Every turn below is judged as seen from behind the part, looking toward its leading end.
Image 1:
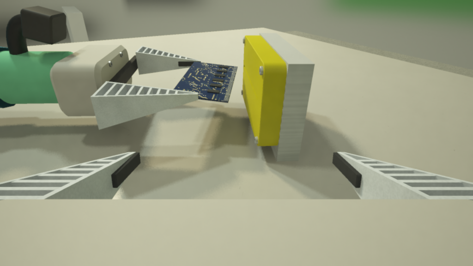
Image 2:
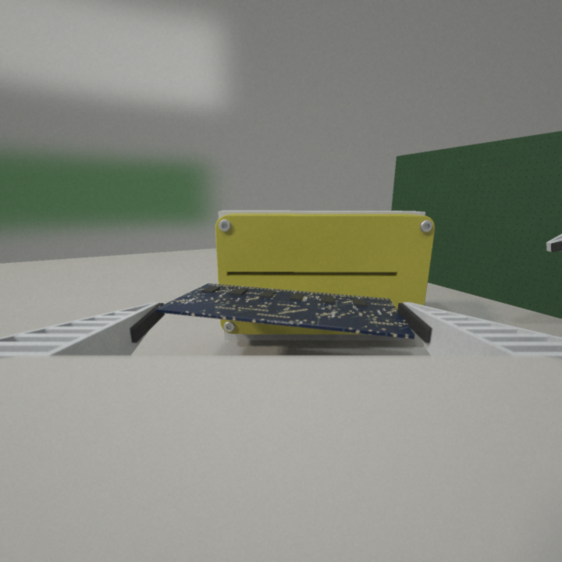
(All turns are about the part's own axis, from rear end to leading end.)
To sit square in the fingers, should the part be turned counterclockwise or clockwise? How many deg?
3° counterclockwise
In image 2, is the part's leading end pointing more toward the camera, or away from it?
Away
